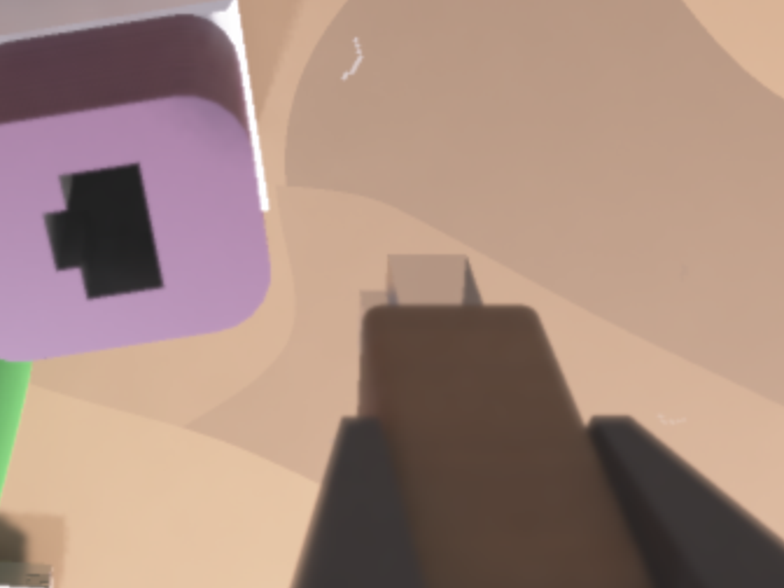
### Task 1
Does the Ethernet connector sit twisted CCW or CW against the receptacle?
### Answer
It sits twisted 9° CW.
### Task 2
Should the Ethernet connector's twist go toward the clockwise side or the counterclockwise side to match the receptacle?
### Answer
counterclockwise
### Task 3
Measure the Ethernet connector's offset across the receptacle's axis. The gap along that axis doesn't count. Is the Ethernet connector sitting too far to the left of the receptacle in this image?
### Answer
No
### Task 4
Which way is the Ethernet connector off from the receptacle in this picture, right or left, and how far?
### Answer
Right, 26 mm
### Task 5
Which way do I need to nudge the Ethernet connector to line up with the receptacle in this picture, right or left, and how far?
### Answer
Left, 26 mm
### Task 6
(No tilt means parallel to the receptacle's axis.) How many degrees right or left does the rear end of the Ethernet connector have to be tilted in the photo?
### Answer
2° right.
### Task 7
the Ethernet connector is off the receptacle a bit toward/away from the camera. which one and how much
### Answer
away, 6 mm
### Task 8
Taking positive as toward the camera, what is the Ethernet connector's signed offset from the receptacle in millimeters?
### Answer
-6 mm
